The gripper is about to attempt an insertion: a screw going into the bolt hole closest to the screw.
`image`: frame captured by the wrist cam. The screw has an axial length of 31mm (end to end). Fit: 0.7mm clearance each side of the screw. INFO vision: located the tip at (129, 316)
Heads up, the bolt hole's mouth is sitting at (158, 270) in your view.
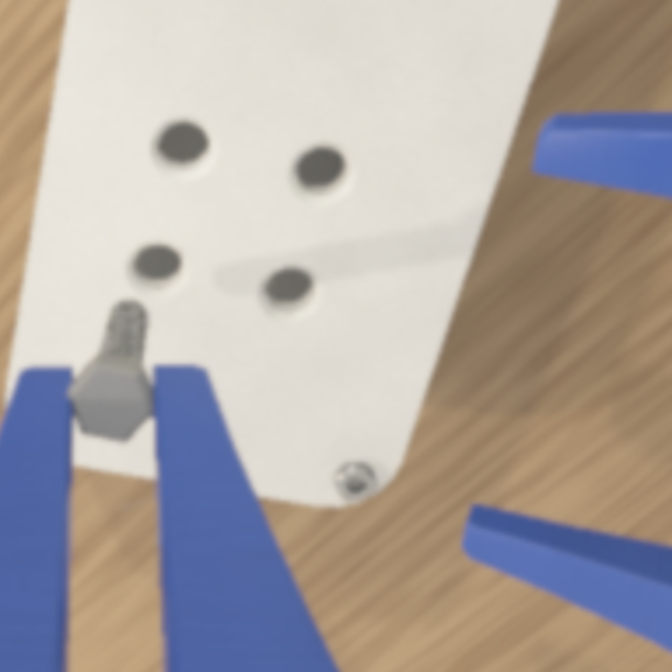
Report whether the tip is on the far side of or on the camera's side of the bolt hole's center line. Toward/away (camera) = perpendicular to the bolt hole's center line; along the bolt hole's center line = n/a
far side
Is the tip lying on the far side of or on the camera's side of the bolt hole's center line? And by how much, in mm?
2.4 mm to the far side
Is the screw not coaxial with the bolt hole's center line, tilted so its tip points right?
yes
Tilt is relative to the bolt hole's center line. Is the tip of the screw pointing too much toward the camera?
No
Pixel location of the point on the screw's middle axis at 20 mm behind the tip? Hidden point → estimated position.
(118, 369)
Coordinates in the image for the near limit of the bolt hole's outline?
(158, 247)
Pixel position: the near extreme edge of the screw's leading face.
(129, 297)
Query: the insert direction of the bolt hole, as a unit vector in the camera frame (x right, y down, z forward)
[0.04, -0.46, 0.89]
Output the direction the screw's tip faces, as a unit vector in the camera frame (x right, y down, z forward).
[0.08, -0.28, 0.96]
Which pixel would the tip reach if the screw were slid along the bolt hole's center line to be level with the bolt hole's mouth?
(130, 286)
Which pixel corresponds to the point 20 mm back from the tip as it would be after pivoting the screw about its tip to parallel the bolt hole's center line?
(125, 401)
